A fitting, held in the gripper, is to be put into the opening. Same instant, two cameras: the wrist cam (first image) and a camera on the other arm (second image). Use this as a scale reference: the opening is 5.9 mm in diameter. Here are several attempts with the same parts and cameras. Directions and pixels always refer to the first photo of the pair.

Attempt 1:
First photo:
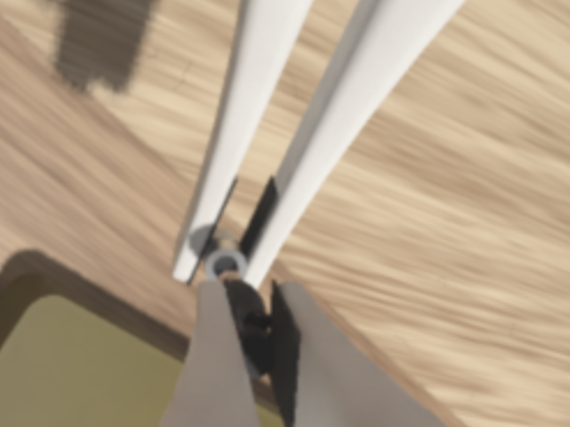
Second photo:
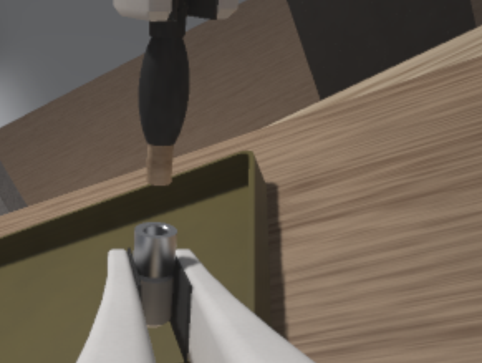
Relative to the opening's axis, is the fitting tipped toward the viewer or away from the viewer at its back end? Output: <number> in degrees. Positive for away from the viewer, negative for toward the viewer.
0
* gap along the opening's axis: 11.6 mm

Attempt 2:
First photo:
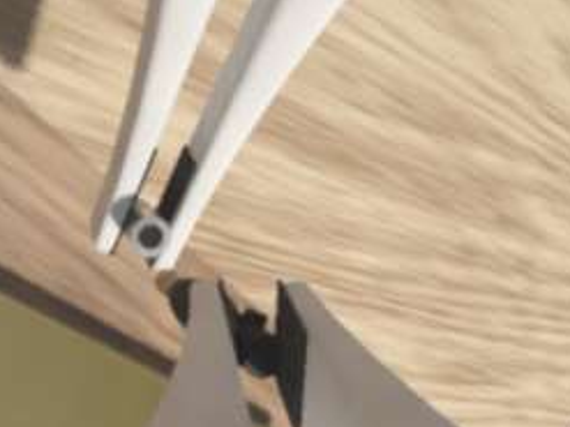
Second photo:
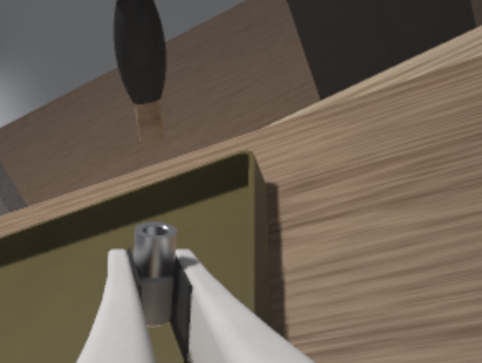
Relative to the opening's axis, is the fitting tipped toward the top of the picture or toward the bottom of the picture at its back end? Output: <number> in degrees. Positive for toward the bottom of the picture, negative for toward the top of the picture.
1
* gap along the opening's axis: 20.1 mm

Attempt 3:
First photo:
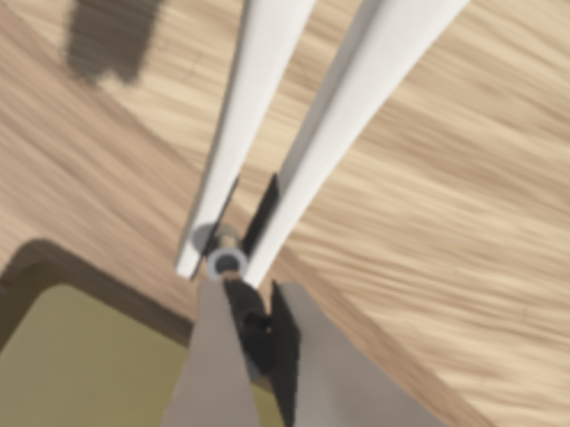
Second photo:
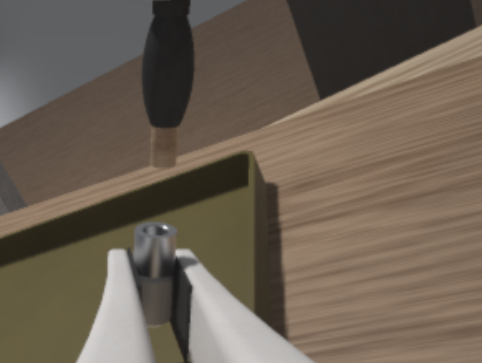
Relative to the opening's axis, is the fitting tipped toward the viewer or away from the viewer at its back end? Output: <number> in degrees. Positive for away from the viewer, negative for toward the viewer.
-2
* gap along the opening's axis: 16.0 mm
